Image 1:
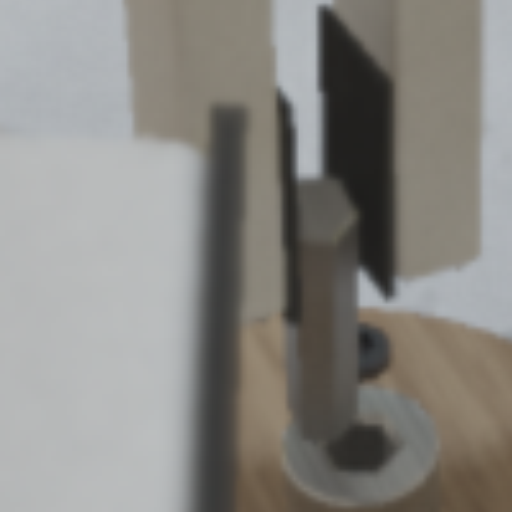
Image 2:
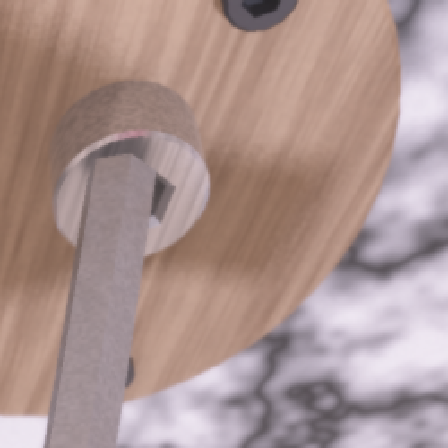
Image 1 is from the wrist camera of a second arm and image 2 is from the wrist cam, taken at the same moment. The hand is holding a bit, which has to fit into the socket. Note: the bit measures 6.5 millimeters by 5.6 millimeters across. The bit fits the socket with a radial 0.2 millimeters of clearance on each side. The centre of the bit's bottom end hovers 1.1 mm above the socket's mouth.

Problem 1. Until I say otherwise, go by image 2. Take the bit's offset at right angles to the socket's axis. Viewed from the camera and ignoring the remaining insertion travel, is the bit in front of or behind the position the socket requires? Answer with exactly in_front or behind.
in_front

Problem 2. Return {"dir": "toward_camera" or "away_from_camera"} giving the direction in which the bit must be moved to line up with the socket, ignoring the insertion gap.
{"dir": "away_from_camera"}

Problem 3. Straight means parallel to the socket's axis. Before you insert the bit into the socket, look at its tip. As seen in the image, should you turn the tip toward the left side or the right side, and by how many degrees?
The left side, 13.6 degrees

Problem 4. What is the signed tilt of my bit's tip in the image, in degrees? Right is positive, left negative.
13.6°

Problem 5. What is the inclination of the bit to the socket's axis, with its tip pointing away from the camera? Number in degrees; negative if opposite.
-17.1

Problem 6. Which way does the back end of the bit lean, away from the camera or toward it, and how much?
Away from the camera, 17.1 degrees.
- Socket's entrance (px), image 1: (359, 442)
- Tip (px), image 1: (322, 414)
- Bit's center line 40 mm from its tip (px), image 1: (318, 243)
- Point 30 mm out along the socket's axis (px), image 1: (341, 211)
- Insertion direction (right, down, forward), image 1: [0.01, 0.70, 0.71]
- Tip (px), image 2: (121, 171)
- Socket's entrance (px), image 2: (130, 201)
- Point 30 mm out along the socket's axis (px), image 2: (162, 432)
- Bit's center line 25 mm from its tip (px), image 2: (83, 417)
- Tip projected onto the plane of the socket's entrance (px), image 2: (120, 164)
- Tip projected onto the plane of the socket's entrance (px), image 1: (323, 422)
